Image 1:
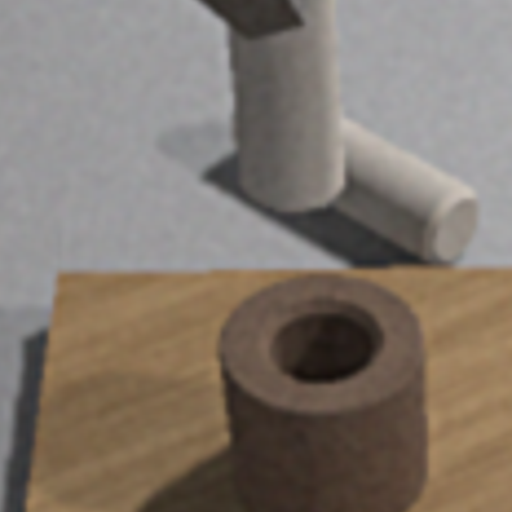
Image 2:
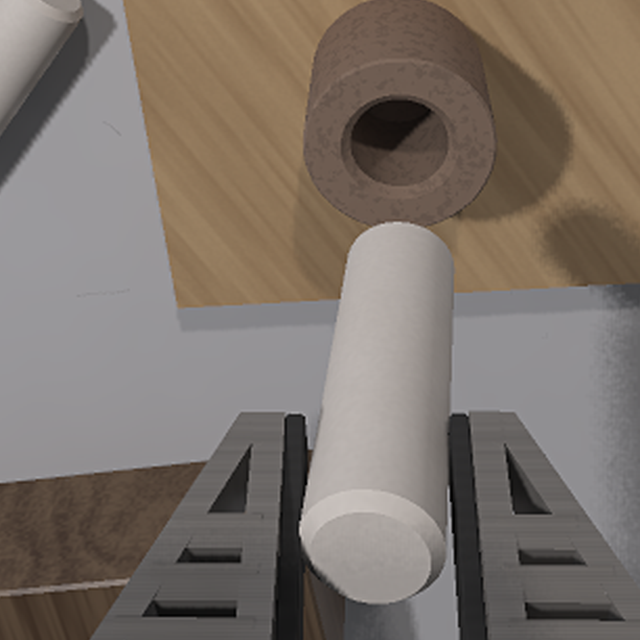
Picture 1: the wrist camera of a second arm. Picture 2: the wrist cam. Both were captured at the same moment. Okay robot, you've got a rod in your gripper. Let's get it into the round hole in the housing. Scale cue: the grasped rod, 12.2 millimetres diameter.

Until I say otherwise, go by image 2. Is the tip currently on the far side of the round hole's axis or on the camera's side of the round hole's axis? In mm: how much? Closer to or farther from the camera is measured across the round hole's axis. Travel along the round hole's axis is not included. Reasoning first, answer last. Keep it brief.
Image 2: tip at (401, 262), round hole at (399, 148)
Image 1: tip at (293, 187), round hole at (321, 340)
Let g be the gap along the axis, d the offset away from image 2's camera, and s the offset to the right in image 2
s ≈ -0.2 mm
In image 2 it looks 12.9 mm out along the axis: 0.48 g + 0.88 d = 12.9
In image 1 it looks 17.7 mm out along the axis: 0.74 g + 0.09 d - 0.67 s = 17.7
Solving: g = 23.5 mm, d = 1.8 mm
Answer: far side, 1.8 mm
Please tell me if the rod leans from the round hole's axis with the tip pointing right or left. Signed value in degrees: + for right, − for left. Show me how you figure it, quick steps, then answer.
Tip at (401, 262)
30 mm back along its center line: (380, 455)
If it were straight, that would be at (406, 455)
The difference has a component of 25.5 px left
At about 11.17 px/mm, that's 25.5 / 11.17 = 2.3 mm
Its tail end leans asin(2.3 / 30) = 4° that way, so its tip points right
Answer: 4
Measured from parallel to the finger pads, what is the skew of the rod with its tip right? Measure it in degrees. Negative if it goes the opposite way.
5
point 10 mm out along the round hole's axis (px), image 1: (316, 278)
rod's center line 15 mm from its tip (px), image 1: (285, 74)
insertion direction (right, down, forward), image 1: [0.00, 0.59, 0.81]
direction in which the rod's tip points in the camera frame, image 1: [0.00, 0.65, 0.76]
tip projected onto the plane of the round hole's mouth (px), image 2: (398, 160)
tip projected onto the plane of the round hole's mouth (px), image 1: (306, 339)
